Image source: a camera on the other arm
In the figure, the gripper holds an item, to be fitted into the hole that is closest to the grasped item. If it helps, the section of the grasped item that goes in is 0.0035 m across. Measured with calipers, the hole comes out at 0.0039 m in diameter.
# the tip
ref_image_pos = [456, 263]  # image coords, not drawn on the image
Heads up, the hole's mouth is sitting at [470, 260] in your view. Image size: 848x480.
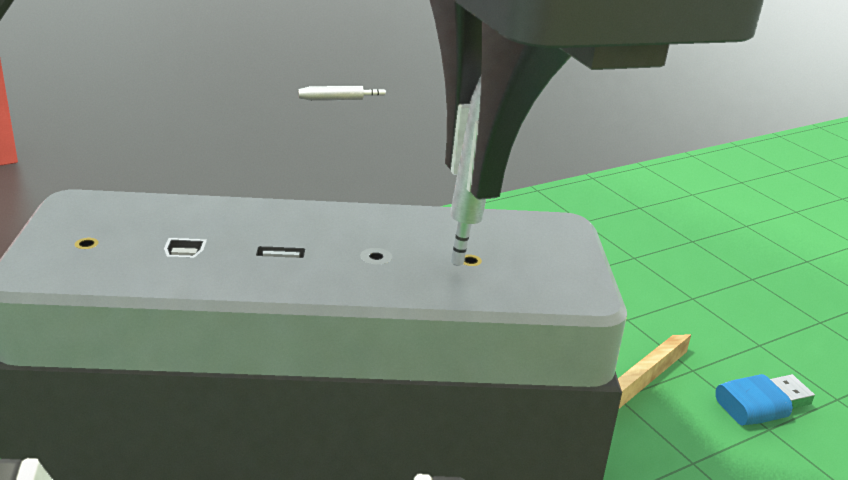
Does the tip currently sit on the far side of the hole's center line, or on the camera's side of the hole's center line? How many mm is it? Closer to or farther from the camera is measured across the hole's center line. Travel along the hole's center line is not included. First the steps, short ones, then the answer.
Tip at [456, 263], hole at [470, 260]
Gap along the axis ≈ 2.1 mm
Pushed straight in, it lands at [456, 270]
Its miss has a component of 11.5 px towards the camera
Scale that way ≈ 1.94 px/mm
Offset = 11.5 / 1.94 = 5.9 mm
Final answer: 5.9 mm to the camera's side
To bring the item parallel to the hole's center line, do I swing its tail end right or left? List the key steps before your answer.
Tip at [456, 263]
10 mm back along its center line: [463, 230]
If it were straight, that would be at [460, 230]
The difference has a component of 3.2 px right
At about 3.89 px/mm, that's 3.2 / 3.89 = 0.8 mm
Its tail end leans asin(0.8 / 10) = 5° that way, so its tip points left
Final answer: Left
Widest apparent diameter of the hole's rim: 15 px
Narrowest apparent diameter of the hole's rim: 7 px
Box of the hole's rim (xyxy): [463, 256, 477, 264]
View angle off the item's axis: 62°
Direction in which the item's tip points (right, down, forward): [-0.15, 0.88, 0.46]
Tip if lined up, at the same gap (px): [471, 253]
